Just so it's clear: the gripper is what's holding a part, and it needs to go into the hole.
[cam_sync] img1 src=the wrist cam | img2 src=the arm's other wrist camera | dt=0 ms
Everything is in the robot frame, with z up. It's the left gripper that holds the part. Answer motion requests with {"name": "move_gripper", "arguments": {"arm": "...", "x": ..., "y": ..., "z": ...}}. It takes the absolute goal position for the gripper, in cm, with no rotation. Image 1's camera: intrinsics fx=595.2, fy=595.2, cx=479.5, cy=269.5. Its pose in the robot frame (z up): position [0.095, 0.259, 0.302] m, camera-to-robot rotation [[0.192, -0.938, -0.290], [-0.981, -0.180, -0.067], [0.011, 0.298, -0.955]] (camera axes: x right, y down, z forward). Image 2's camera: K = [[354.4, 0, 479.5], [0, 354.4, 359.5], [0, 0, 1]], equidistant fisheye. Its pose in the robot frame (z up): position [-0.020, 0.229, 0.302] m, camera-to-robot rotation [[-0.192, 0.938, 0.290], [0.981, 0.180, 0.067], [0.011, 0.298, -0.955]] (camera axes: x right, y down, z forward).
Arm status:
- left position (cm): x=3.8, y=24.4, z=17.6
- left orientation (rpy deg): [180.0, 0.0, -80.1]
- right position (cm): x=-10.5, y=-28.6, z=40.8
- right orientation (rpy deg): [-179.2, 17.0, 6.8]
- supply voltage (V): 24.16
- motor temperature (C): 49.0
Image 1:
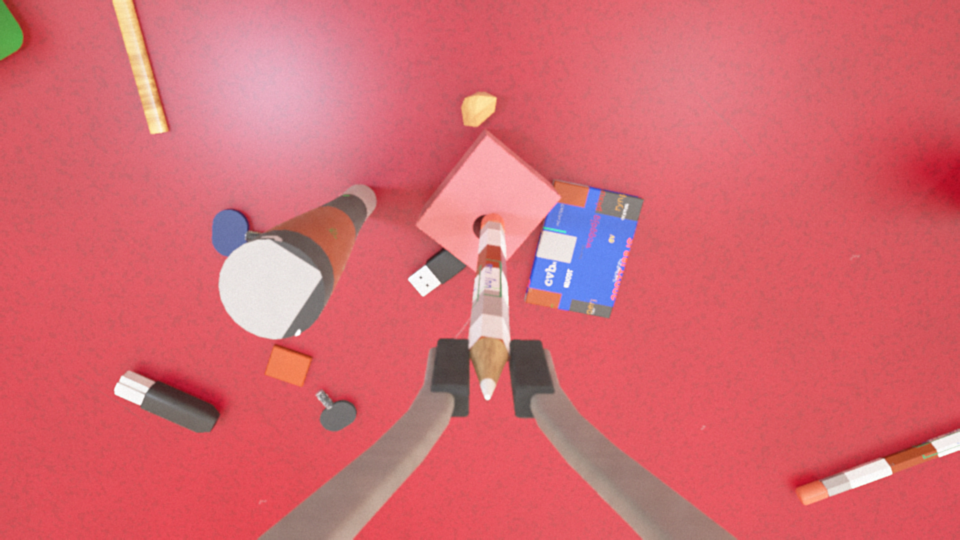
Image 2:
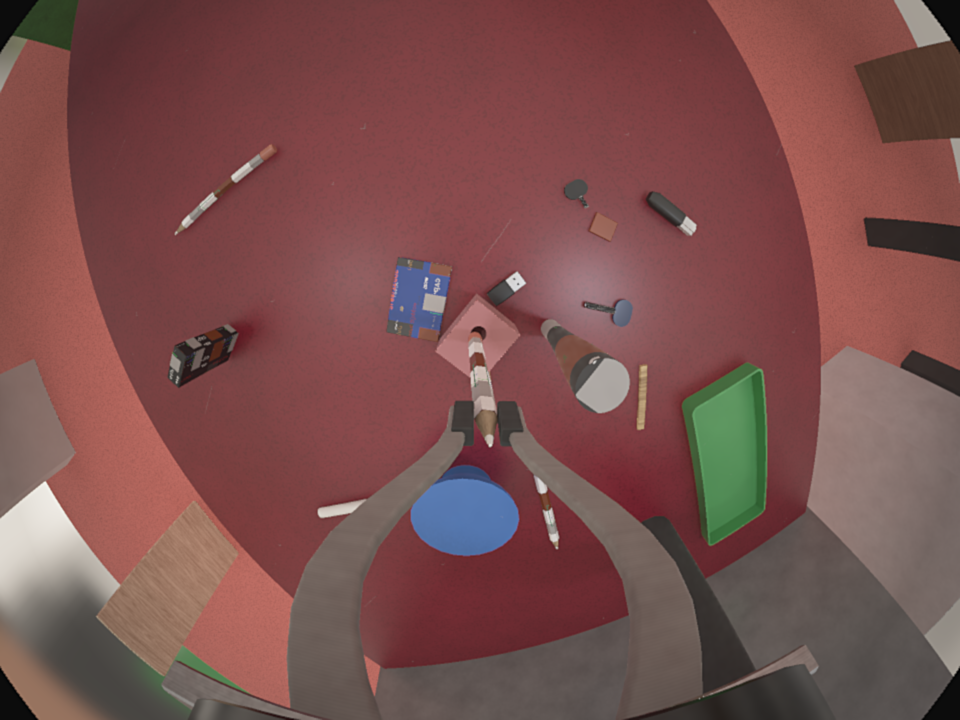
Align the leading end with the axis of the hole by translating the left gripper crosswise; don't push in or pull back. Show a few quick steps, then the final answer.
Now at x=3.8, y=24.4, z=17.6
Move by x=-0.3, y=0.2, z=0.0
x: 3.8 - 0.3 = 3.5
y: 24.4 + 0.2 = 24.6
z: 17.6 + 0.0 = 17.6
Final answer: {"name": "move_gripper", "arguments": {"arm": "left", "x": 3.5, "y": 24.6, "z": 17.6}}

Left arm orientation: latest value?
[180.0, 0.0, -80.1]
